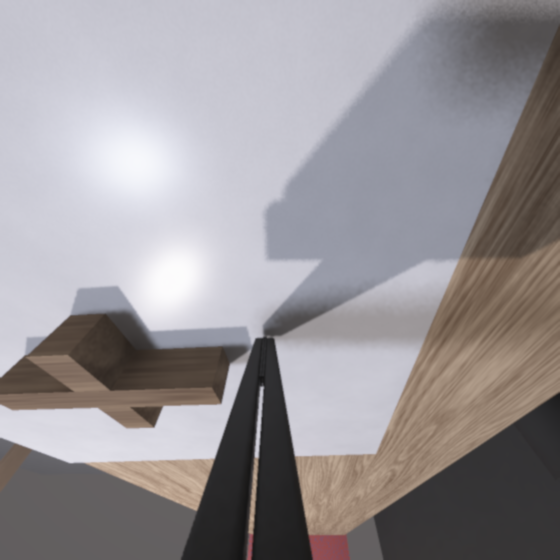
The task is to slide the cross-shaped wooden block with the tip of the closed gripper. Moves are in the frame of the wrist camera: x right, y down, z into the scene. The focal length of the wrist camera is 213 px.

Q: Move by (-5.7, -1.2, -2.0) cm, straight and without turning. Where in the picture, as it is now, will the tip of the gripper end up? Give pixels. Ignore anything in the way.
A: (146, 329)

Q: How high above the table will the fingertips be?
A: 1.4 cm

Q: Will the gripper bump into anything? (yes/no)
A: no
